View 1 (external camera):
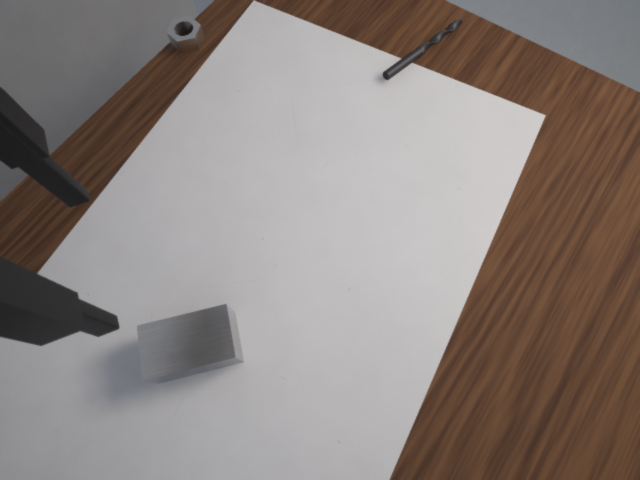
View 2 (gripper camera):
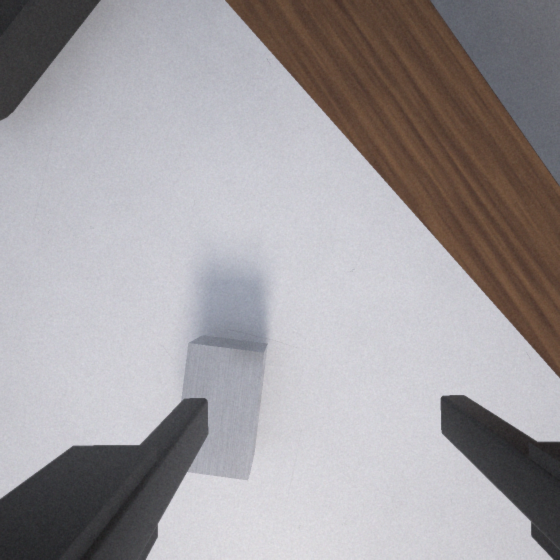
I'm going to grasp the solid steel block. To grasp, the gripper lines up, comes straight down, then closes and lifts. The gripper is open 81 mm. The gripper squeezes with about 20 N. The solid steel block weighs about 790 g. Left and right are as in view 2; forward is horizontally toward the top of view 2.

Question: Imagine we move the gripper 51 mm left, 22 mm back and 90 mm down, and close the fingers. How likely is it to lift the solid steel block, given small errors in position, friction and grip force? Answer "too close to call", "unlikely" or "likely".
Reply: likely

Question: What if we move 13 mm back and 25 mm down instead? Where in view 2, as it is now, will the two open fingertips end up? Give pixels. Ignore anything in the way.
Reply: (221, 429) and (417, 427)

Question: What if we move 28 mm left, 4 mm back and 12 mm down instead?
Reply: (143, 417) and (354, 415)

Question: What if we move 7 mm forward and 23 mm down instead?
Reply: (220, 381) and (418, 379)

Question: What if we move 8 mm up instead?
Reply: (203, 424) and (448, 422)

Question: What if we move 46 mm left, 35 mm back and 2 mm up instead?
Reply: (78, 517) and (308, 516)

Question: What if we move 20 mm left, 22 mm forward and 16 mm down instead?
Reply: (167, 348) and (373, 345)

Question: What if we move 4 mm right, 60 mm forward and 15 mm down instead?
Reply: (227, 252) and (434, 247)
